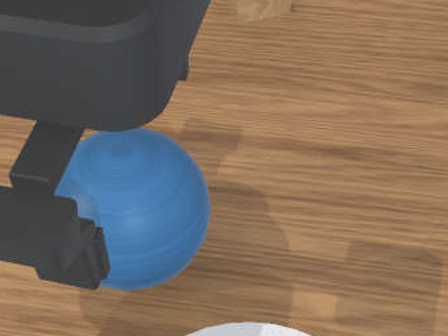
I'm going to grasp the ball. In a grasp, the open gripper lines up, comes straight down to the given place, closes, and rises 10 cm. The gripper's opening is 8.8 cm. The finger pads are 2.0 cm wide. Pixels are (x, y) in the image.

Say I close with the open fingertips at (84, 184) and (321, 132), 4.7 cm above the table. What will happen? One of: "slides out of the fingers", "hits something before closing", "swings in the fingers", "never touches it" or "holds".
hits something before closing
